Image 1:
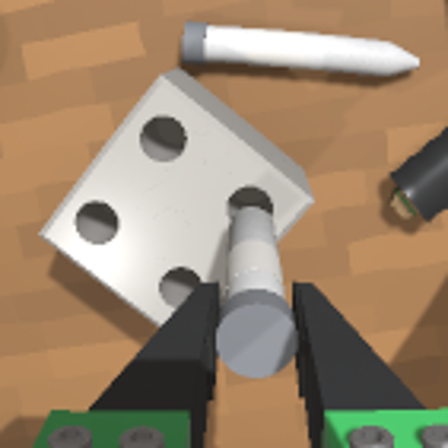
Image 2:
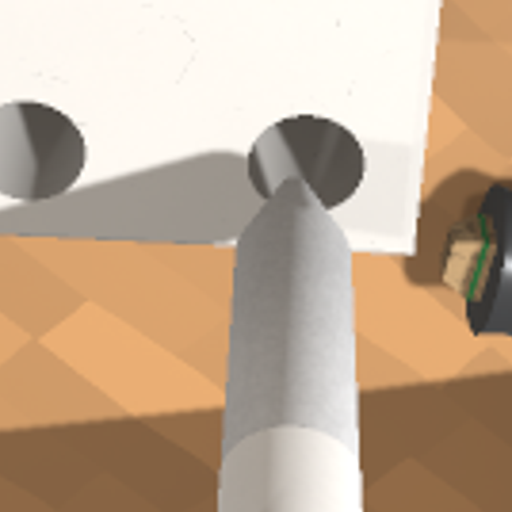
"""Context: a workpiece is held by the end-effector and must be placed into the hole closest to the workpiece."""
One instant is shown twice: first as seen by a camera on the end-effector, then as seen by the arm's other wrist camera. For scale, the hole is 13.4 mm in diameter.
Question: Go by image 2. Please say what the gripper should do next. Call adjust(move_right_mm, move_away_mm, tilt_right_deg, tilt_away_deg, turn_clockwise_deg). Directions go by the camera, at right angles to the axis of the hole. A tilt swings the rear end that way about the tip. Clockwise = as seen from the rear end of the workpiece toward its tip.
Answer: adjust(1.4, -1.5, 1, -2, 0)

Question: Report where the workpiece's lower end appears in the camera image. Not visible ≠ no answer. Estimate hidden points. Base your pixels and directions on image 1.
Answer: (251, 217)

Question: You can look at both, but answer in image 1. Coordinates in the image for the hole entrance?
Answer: (249, 208)

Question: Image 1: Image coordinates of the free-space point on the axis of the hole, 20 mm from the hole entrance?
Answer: (249, 226)

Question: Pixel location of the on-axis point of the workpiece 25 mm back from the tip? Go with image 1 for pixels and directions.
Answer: (252, 244)

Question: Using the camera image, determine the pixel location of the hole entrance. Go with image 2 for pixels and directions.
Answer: (306, 165)

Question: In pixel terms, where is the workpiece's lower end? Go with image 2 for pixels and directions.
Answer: (294, 187)

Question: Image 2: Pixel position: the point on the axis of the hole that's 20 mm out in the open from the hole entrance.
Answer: (308, 284)

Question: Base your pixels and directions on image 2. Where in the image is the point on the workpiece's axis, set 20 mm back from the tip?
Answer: (292, 316)

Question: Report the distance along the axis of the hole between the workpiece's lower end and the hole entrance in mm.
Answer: 2 mm

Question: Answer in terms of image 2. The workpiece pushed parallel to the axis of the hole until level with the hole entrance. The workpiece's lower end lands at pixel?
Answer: (293, 176)

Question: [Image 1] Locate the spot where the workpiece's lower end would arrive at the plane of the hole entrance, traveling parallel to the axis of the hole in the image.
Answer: (251, 215)
